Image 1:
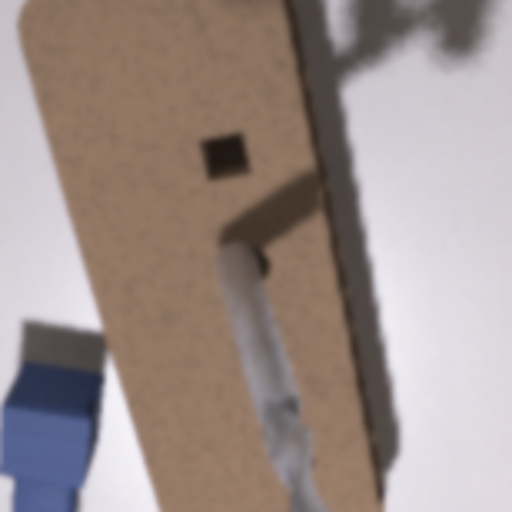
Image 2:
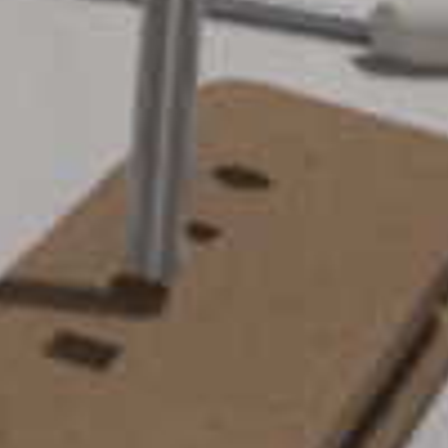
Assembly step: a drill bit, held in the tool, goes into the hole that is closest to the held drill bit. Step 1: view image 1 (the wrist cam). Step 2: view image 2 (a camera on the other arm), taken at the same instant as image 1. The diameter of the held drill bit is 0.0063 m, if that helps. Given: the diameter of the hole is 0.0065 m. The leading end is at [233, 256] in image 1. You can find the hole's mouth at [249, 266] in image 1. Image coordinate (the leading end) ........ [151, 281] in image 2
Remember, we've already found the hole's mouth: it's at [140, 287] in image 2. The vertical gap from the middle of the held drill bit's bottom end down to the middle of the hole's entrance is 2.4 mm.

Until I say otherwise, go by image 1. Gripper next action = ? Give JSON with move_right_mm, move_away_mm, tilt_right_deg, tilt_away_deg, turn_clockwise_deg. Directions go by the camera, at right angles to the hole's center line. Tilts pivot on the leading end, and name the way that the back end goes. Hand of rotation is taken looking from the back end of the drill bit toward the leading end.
{"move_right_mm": 2.8, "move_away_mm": 2.1, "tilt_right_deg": -17, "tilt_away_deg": -13, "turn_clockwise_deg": 0}

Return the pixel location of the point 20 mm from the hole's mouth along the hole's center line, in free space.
[240, 322]

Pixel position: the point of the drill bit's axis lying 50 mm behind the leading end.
[308, 504]

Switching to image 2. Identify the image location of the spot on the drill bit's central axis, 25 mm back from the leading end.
[170, 33]

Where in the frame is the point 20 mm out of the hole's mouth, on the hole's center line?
[175, 107]

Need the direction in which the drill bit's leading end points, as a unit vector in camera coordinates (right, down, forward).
[-0.08, 1.00, 0.02]

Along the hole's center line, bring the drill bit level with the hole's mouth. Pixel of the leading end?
[147, 302]

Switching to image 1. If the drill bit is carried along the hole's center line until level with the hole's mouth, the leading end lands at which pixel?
[234, 250]
